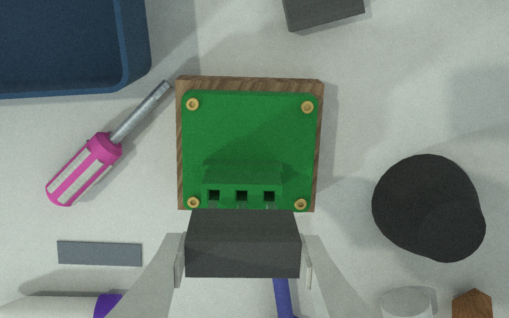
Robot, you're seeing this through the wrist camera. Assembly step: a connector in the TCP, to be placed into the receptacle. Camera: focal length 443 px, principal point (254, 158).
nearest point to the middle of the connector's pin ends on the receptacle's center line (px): (241, 204)
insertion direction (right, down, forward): [-0.03, -0.30, 0.95]
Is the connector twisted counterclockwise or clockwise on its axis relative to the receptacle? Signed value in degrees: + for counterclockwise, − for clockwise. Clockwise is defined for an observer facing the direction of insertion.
0
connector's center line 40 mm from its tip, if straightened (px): (242, 253)
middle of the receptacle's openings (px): (241, 196)
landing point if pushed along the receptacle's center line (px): (241, 197)
